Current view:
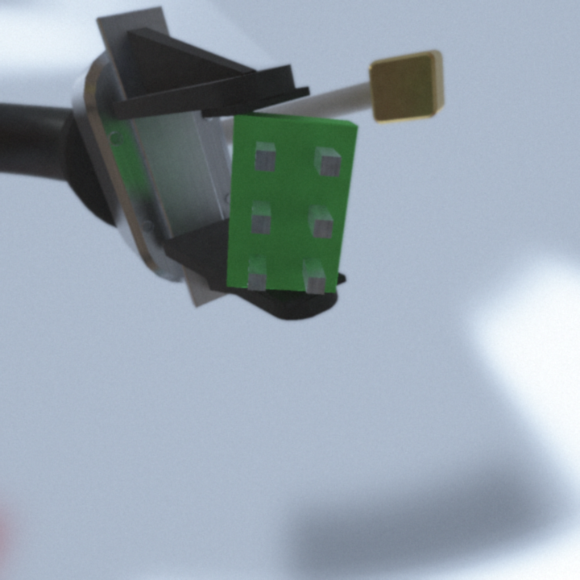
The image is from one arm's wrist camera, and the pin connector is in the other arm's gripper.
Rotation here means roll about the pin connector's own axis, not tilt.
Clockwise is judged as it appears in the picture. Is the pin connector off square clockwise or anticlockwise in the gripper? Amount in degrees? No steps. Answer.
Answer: clockwise, 18°
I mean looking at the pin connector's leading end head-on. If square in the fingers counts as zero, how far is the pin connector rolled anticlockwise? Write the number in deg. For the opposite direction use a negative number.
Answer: -18
